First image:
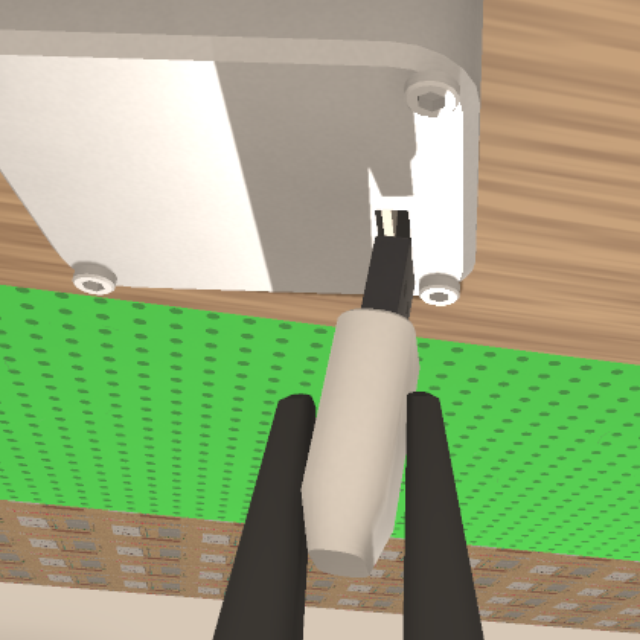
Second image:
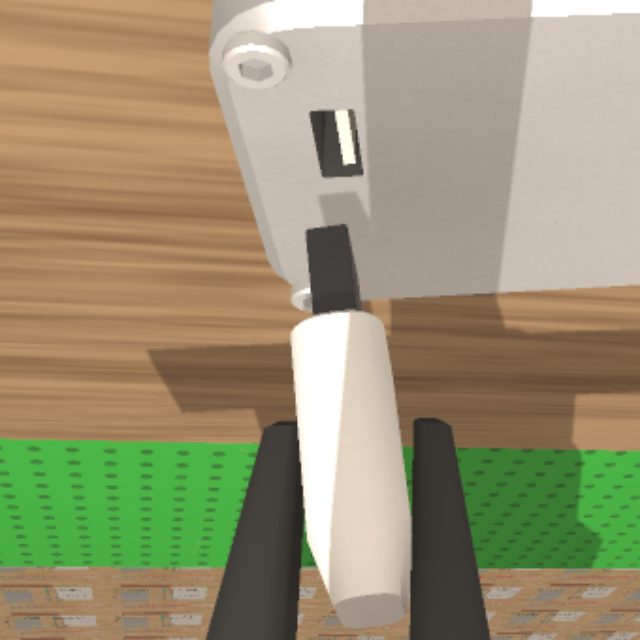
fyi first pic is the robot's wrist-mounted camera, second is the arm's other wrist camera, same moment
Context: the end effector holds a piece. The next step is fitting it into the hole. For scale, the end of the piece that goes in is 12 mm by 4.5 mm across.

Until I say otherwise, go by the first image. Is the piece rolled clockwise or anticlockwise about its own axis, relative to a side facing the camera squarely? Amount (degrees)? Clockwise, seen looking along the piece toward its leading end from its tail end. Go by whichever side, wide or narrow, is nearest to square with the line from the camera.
9° anticlockwise
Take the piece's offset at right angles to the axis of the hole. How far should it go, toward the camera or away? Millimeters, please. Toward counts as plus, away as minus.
-8.1 mm
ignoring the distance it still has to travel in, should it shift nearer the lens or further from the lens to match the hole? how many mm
further from the lens, 8.1 mm
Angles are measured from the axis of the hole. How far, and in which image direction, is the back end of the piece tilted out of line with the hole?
5° to the left
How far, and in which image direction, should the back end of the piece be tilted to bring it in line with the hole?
5° to the right
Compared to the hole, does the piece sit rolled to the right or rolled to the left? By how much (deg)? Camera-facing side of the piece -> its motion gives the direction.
1° left
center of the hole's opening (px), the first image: [394, 233]
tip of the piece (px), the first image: [396, 259]
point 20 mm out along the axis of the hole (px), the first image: [383, 361]
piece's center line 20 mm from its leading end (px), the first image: [369, 400]
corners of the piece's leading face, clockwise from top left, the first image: [375, 233], [410, 237], [415, 283], [383, 280]
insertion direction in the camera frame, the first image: [0.03, -0.86, 0.51]
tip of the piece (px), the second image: [332, 254]
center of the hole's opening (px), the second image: [337, 144]
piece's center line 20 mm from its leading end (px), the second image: [350, 419]
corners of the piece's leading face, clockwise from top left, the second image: [304, 228], [346, 222], [358, 277], [319, 283]
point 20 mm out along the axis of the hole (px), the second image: [337, 306]
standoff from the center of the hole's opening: 9.0 mm
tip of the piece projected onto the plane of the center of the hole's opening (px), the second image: [332, 187]
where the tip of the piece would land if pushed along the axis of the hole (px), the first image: [400, 202]
